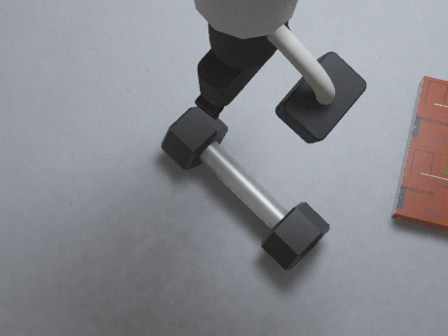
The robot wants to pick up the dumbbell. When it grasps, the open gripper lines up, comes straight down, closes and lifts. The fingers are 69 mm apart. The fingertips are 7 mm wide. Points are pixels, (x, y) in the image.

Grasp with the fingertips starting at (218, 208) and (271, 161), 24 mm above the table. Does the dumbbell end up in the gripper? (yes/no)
yes
